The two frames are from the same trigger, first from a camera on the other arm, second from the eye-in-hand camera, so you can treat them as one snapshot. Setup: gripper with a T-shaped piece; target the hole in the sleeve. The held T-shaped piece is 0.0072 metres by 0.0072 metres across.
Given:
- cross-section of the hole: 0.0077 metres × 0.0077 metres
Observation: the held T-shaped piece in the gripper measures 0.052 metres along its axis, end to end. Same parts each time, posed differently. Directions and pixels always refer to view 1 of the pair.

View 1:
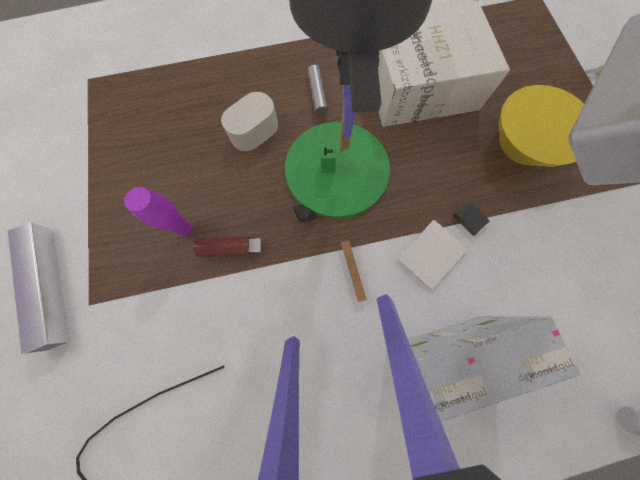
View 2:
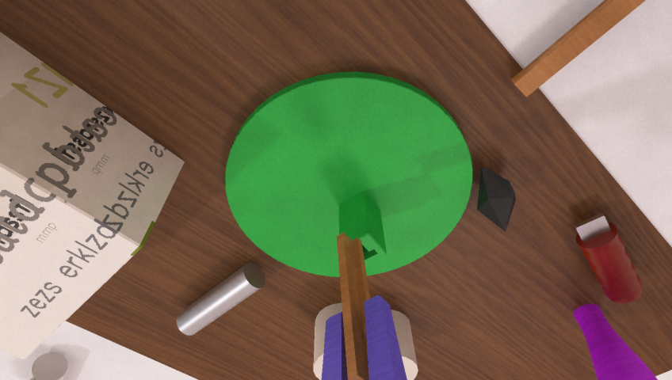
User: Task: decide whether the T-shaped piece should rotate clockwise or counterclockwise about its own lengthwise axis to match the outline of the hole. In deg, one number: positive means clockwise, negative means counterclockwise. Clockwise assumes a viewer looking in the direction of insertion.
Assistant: 5
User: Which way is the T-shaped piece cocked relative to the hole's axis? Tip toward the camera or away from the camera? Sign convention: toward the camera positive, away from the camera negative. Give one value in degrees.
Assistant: -3
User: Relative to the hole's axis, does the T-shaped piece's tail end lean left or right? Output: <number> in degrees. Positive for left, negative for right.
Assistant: 0
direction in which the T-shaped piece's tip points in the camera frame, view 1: [0.01, 0.21, 0.98]

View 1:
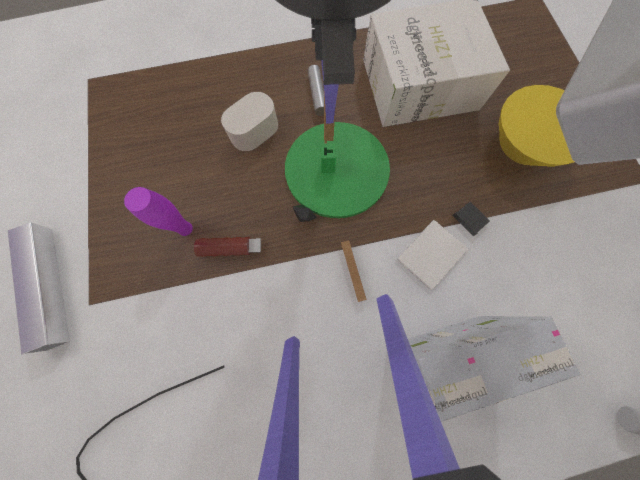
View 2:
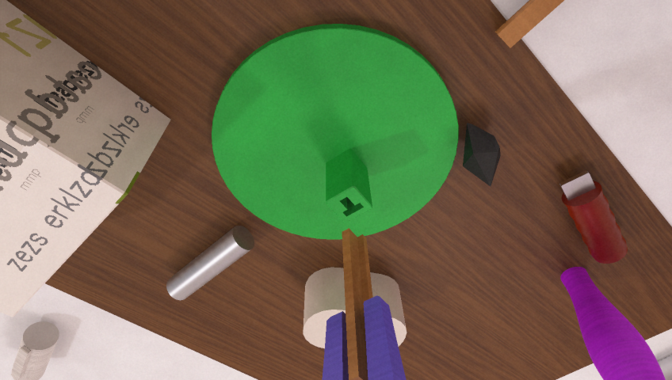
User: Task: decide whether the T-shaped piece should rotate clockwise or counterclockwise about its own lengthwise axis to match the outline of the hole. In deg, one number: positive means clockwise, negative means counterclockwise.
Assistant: 0
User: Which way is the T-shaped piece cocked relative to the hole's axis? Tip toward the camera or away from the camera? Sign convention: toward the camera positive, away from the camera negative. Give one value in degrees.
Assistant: 0
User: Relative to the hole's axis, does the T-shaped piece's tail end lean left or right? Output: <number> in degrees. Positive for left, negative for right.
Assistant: 0
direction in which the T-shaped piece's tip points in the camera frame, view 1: [0.01, 0.26, 0.97]

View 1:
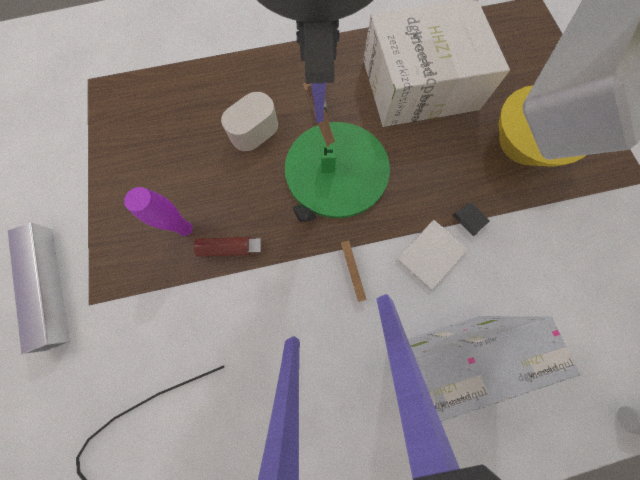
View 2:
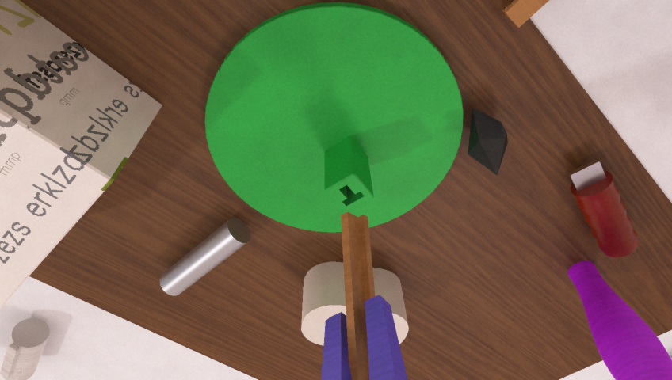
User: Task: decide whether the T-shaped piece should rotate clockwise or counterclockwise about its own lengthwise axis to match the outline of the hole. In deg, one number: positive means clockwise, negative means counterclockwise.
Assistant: 10
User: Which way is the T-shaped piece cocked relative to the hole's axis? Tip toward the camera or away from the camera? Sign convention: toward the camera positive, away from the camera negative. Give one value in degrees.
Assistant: 9
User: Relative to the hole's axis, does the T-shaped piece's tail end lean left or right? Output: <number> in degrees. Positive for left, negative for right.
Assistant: 17
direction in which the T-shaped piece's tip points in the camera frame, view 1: [0.30, 0.40, 0.87]
